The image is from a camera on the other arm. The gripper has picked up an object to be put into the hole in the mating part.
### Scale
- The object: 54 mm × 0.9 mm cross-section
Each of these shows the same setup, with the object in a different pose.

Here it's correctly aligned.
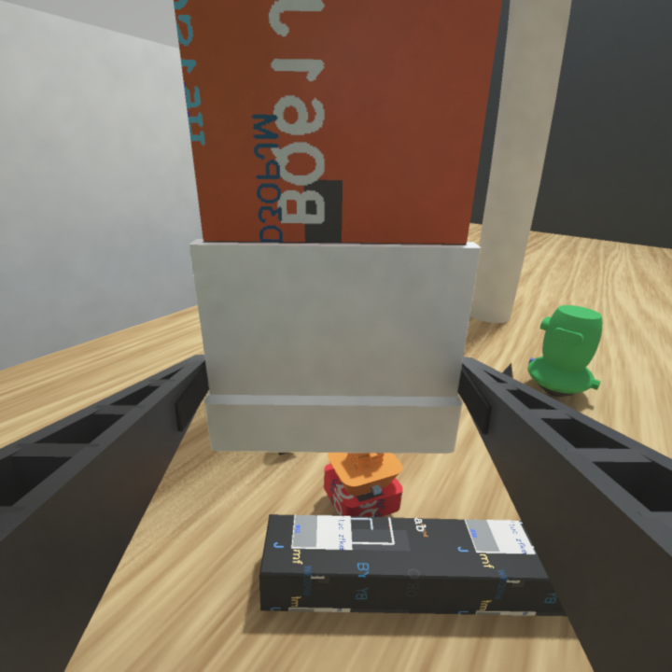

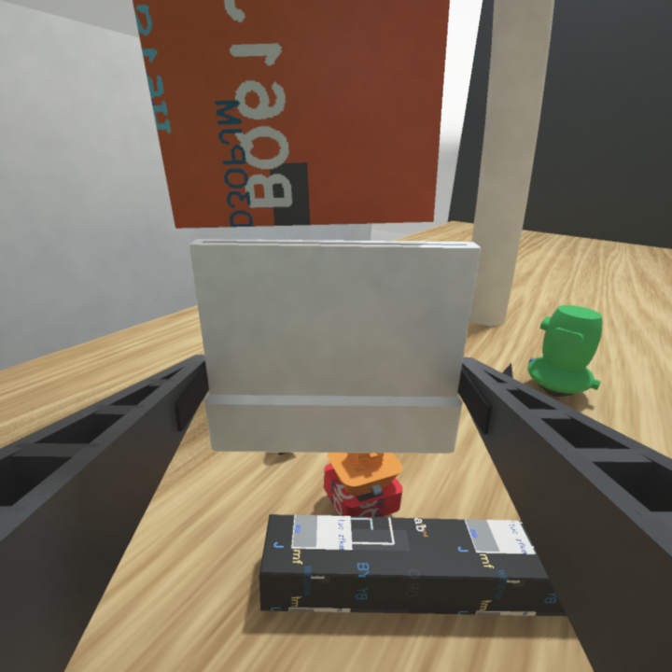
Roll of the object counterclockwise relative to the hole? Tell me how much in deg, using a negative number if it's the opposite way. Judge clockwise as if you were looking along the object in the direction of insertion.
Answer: 0
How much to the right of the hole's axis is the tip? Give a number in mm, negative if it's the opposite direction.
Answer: -6
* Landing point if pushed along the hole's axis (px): (304, 239)
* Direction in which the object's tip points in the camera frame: [0.02, 0.90, 0.43]

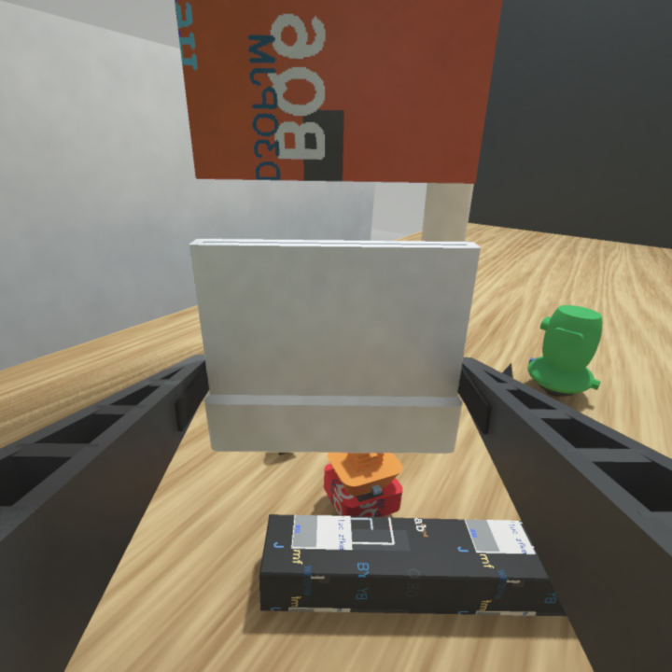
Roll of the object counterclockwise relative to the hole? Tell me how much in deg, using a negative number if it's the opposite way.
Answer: 0
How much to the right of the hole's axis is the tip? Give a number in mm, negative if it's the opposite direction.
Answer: 0
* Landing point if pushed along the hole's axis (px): (335, 243)
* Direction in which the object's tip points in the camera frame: [-0.02, 0.91, 0.42]
